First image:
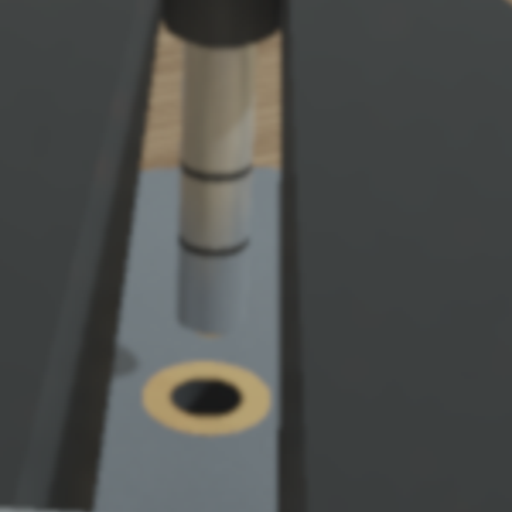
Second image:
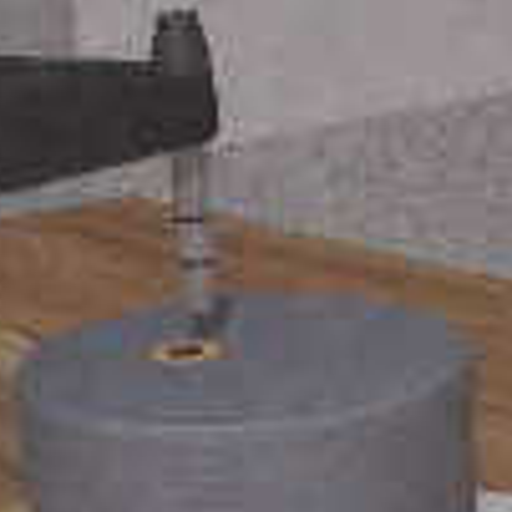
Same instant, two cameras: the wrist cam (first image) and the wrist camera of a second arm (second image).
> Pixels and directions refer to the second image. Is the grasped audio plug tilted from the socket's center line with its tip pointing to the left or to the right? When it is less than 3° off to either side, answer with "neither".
neither
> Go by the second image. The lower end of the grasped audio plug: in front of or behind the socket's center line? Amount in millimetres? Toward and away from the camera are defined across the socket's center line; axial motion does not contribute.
0.3 mm behind
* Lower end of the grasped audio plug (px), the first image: (210, 324)
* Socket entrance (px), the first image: (206, 397)
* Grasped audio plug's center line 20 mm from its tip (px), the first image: (217, 130)
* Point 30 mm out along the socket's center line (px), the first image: (217, 106)
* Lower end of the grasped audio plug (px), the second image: (200, 314)
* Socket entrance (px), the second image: (185, 351)
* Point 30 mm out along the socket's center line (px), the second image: (171, 177)
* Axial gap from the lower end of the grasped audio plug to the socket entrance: 6.2 mm
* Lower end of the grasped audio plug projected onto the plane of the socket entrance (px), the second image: (202, 349)
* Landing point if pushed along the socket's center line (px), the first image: (208, 379)
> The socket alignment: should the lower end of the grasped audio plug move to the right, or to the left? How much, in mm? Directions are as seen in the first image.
0.1 mm left
